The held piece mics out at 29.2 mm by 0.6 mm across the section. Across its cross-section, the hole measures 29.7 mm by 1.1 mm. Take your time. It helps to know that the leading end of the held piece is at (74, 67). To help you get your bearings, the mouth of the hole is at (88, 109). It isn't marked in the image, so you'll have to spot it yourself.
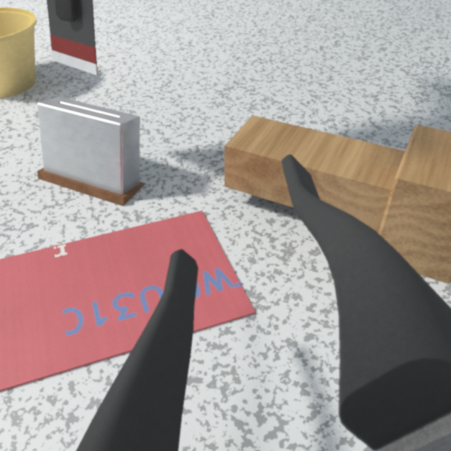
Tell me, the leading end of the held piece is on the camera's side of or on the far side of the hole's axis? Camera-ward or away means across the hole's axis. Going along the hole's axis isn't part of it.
Far side
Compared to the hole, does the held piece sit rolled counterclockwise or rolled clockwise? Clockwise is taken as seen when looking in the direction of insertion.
Clockwise
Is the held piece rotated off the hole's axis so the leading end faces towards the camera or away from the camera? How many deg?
1 deg away
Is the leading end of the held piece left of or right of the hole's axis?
Left
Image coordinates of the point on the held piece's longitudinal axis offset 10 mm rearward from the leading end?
(71, 40)
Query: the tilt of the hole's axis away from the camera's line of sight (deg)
73
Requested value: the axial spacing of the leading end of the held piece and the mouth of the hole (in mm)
15.6
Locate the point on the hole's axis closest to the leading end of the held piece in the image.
(86, 70)
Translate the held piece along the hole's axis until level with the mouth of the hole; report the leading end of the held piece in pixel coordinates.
(76, 105)
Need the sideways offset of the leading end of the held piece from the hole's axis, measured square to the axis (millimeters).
6.4
